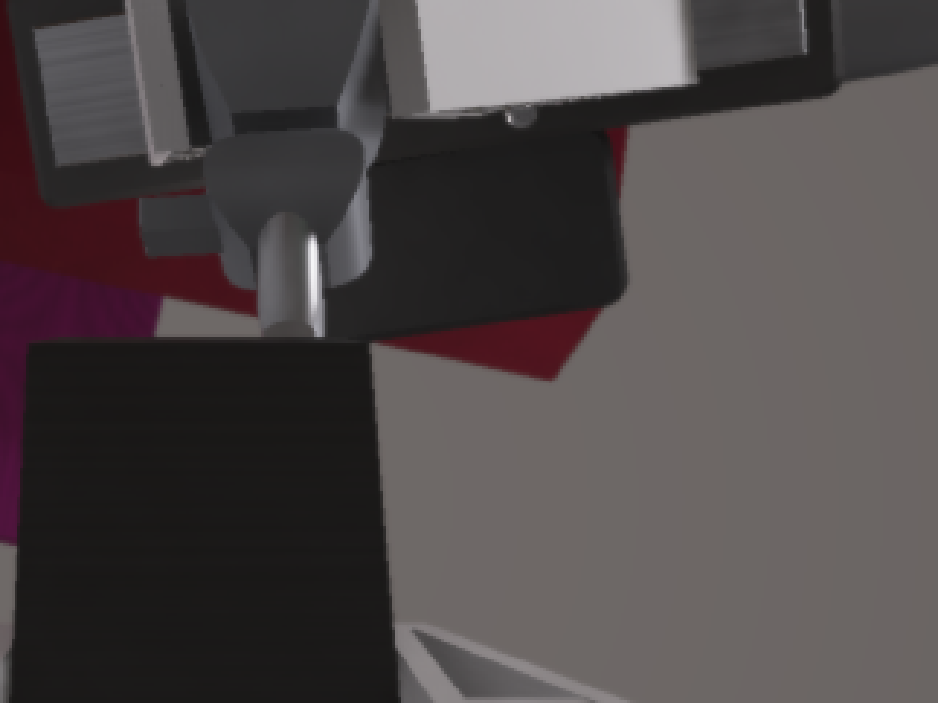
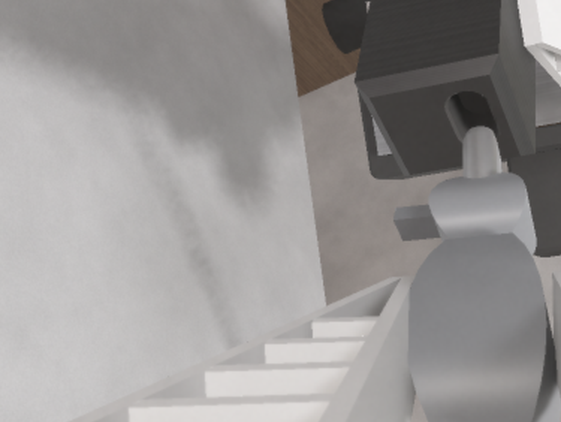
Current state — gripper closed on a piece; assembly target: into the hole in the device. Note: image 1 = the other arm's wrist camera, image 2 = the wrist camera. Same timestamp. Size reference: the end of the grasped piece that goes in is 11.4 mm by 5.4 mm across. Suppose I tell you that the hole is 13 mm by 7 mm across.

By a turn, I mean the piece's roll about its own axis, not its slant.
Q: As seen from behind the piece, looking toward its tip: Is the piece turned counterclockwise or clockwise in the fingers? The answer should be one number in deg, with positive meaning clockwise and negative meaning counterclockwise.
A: -8

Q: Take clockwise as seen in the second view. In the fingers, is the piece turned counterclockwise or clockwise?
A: Counterclockwise

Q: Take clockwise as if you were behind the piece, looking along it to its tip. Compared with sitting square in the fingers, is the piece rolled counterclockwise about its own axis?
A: Yes
